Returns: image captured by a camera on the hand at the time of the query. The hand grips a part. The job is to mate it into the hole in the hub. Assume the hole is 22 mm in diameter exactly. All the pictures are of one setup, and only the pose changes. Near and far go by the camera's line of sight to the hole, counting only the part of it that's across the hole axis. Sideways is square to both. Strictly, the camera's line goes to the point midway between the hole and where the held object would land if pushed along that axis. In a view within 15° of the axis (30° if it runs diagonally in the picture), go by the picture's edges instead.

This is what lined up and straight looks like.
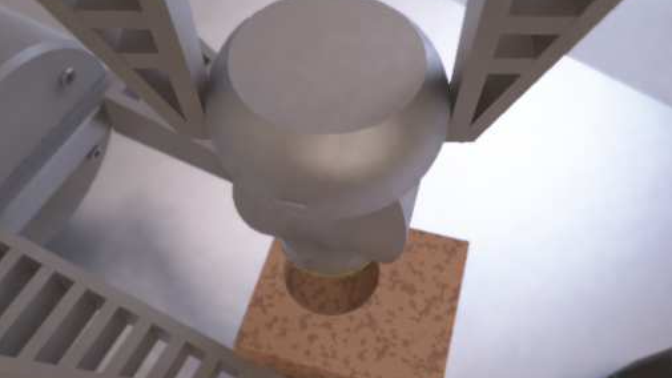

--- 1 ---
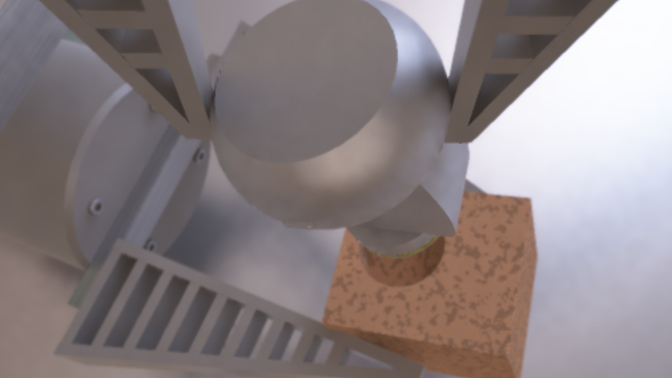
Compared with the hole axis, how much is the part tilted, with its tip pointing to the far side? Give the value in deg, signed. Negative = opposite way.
-2
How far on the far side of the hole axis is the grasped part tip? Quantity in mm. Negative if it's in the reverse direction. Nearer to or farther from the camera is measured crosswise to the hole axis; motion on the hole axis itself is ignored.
-6.1

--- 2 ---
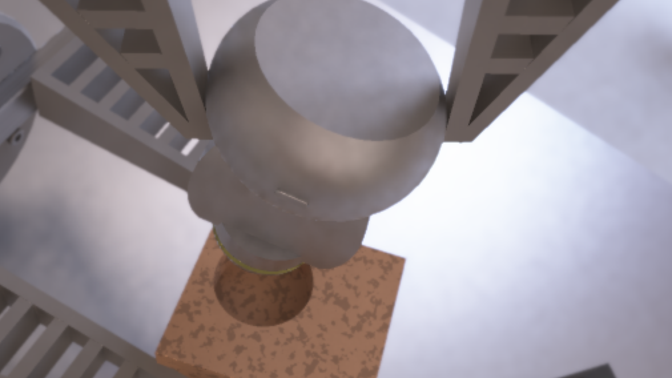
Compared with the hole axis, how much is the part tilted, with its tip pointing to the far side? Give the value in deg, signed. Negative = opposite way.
0
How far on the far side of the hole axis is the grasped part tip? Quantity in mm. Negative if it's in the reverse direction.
+3.9

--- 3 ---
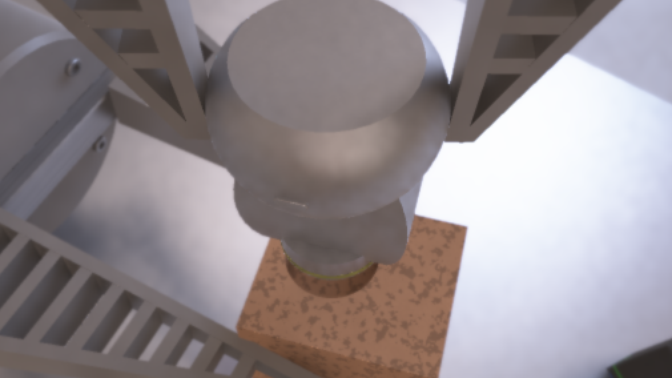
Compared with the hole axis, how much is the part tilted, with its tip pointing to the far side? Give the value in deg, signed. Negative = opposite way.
0
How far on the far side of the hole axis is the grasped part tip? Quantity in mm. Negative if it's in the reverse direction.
-5.0

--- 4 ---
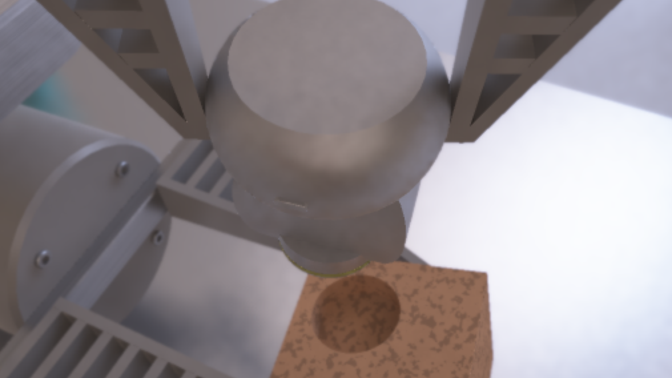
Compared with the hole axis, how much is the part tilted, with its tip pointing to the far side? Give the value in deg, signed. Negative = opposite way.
+12
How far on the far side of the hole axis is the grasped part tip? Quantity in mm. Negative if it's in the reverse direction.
+0.1

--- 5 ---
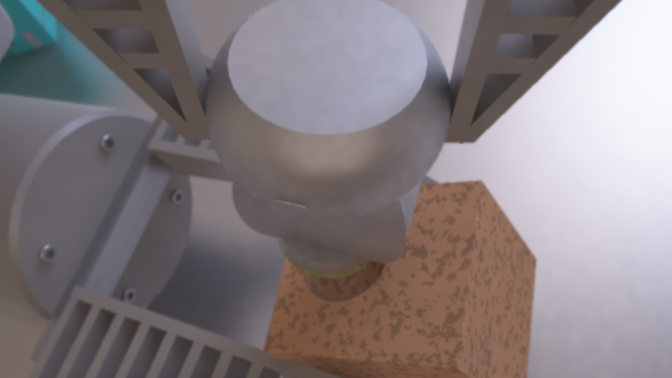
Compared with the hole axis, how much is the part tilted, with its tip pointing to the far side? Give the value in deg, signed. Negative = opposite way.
+19
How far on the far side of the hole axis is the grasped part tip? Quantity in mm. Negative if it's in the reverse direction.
+0.1

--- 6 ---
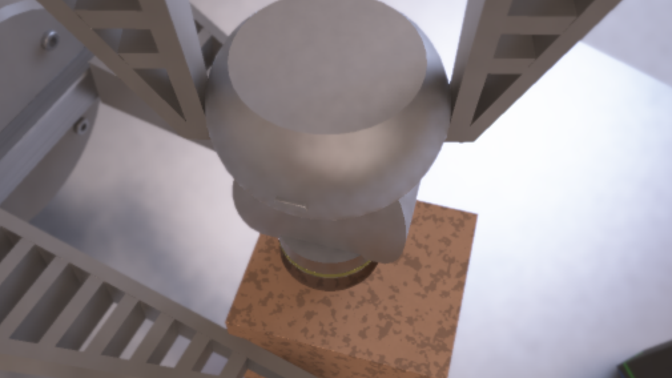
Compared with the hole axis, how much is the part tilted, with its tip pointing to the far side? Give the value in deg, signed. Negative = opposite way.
0
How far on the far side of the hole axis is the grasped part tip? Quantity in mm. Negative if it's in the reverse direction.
-0.1
